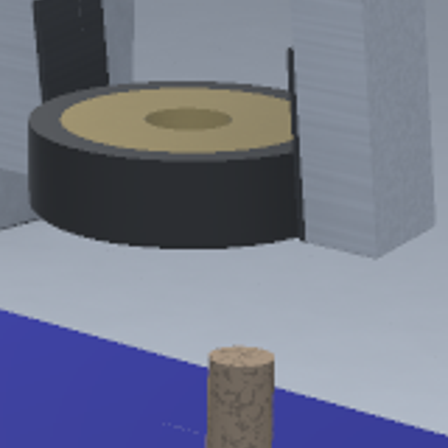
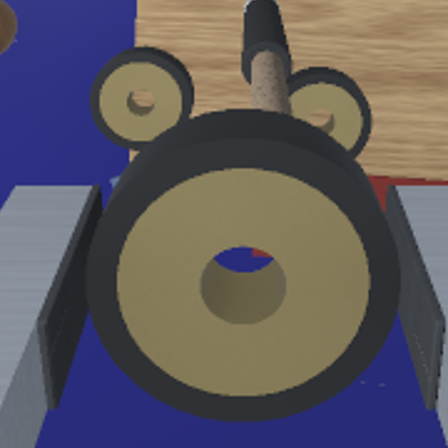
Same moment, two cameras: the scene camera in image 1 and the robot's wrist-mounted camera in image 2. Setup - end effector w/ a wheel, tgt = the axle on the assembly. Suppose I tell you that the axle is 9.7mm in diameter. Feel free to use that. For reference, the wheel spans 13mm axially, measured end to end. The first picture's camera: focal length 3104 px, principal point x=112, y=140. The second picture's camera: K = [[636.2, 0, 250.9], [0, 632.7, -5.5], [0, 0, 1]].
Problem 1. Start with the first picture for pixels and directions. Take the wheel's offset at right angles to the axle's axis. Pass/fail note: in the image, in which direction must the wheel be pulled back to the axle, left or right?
Right
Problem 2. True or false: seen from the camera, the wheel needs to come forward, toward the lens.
False
